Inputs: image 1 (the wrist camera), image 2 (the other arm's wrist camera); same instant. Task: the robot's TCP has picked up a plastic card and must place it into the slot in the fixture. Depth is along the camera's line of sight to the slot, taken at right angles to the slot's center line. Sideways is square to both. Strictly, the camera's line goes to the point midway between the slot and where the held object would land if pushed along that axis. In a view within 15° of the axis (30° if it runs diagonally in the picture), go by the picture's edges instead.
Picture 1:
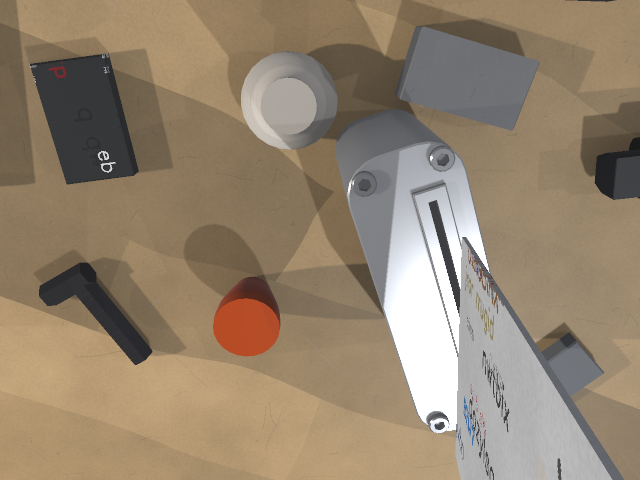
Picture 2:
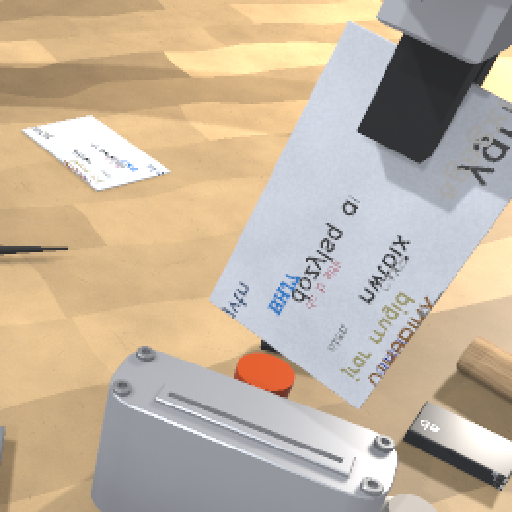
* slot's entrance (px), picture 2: (252, 426)
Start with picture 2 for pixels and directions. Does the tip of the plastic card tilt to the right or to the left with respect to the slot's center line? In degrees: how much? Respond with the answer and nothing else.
10° left
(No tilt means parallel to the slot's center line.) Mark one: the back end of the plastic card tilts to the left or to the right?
right
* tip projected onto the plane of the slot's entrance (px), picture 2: (259, 414)
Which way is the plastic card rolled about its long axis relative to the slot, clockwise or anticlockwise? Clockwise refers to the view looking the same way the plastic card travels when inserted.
clockwise
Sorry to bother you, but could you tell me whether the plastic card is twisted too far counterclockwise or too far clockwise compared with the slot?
Clockwise
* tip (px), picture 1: (460, 350)
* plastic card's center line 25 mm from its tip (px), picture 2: (321, 284)
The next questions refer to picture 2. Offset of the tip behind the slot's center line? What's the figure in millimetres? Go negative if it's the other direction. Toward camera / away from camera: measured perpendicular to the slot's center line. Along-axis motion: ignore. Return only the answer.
6.1
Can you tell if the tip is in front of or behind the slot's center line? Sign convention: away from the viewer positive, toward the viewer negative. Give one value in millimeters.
6.1
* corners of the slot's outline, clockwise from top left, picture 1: (428, 203), (437, 200), (482, 371), (474, 374)
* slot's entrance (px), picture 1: (457, 292)
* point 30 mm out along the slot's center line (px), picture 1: (493, 355)
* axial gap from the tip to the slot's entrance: 25.4 mm
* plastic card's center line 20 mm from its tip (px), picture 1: (474, 395)
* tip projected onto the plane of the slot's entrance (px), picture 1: (435, 298)
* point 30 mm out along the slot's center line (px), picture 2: (277, 351)
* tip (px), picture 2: (280, 352)
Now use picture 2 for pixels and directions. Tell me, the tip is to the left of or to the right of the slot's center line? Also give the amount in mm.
0.8 mm right
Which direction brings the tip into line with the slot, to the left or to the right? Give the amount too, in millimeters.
0.8 mm left
